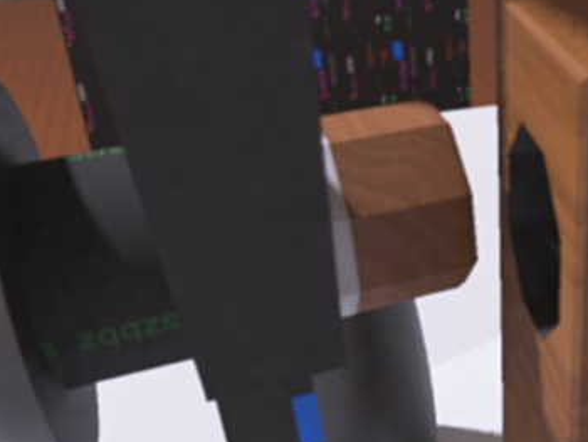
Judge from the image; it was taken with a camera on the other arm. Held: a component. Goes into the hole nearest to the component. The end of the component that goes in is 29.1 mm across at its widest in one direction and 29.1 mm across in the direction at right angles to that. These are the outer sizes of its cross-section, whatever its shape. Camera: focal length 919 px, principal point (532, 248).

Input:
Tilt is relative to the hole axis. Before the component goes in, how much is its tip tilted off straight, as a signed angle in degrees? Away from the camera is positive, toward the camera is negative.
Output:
+6°

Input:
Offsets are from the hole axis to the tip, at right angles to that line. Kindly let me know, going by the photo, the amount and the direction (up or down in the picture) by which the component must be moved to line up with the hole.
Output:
Down, 7.5 mm

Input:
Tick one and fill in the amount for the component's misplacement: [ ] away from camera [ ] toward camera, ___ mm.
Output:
Away from camera, 17.1 mm

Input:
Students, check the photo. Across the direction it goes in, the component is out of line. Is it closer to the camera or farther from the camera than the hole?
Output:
Farther

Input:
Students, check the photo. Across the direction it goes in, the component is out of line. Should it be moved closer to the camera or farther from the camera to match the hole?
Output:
Closer

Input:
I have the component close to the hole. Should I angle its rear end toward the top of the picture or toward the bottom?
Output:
Top

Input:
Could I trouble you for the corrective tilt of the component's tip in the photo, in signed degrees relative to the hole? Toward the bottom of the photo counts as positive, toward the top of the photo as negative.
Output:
+6°

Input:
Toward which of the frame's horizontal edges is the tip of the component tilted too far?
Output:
Toward the top edge
